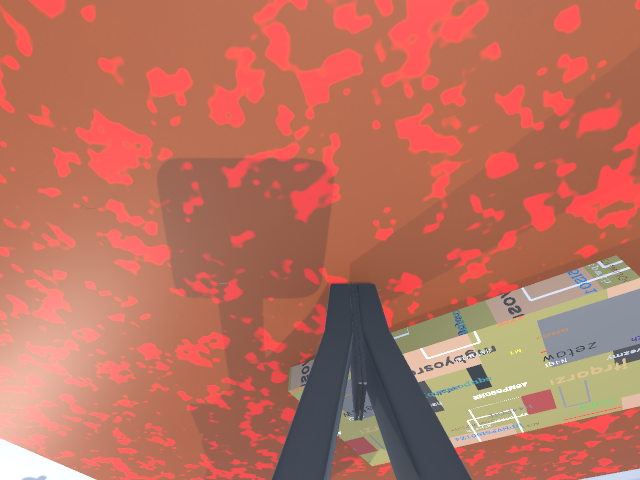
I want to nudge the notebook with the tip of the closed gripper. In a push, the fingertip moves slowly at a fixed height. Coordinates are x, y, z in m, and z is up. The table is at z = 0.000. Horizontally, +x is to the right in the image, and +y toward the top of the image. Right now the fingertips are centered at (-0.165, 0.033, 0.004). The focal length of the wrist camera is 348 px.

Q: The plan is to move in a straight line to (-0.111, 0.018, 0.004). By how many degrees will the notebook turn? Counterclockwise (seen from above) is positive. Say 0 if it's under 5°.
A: -20
